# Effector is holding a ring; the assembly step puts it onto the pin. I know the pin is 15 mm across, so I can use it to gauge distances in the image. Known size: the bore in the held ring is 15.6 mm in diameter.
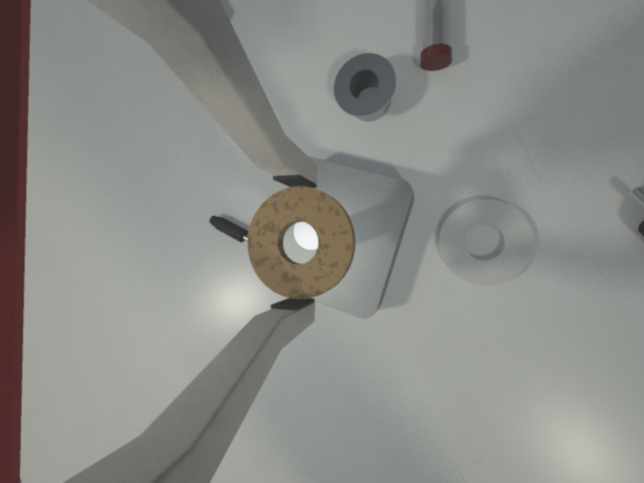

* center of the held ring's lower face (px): (302, 242)
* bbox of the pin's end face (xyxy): [293, 212, 329, 249]
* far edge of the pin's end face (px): (293, 229)
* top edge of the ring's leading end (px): (306, 188)
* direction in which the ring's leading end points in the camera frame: [0.29, 0.00, 0.96]
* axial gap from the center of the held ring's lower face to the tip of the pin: 10 mm
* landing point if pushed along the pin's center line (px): (311, 243)
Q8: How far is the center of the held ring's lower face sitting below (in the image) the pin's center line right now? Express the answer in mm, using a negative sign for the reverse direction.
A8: 5
